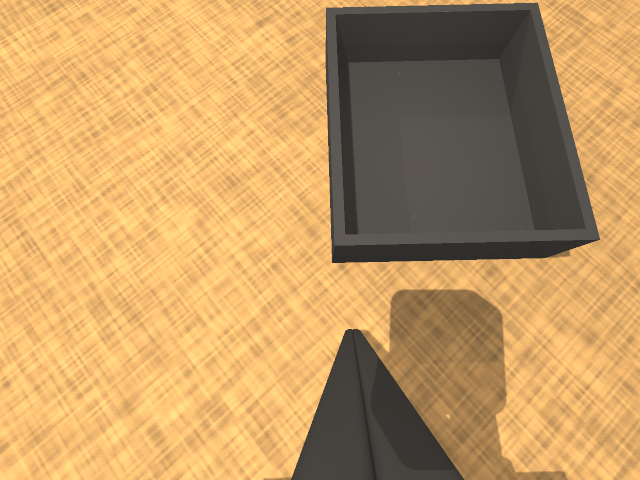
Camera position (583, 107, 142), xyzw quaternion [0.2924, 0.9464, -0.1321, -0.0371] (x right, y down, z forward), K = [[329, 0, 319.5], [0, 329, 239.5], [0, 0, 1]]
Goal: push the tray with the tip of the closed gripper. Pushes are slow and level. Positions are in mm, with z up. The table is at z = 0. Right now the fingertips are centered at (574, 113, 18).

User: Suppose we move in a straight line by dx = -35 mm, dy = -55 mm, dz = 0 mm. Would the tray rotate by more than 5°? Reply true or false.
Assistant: true

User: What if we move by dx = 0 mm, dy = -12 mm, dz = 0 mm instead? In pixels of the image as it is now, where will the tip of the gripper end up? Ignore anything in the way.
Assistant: (333, 304)

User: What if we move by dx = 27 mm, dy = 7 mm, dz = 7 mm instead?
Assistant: (297, 398)

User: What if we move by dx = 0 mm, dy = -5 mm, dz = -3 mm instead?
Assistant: (344, 321)
